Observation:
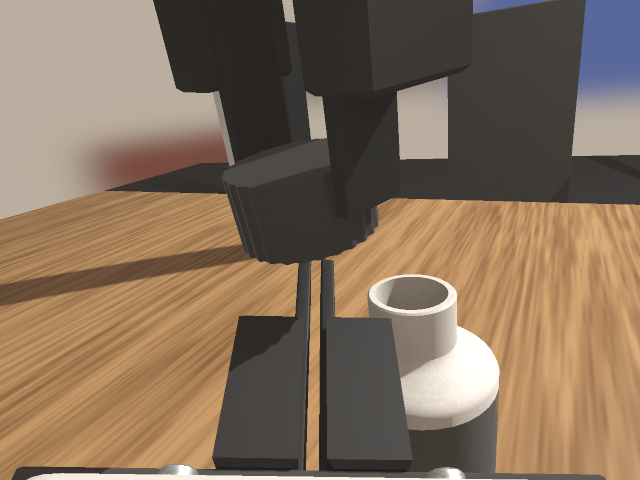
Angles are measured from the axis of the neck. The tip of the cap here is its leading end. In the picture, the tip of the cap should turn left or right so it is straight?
left
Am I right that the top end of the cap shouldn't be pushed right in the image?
No
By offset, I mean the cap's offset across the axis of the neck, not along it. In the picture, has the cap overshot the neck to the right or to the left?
It has overshot to the left.
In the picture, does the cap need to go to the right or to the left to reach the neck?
It needs to go to the right.
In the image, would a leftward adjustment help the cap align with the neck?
No
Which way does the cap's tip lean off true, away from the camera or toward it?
Away
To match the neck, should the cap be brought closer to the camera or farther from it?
Farther
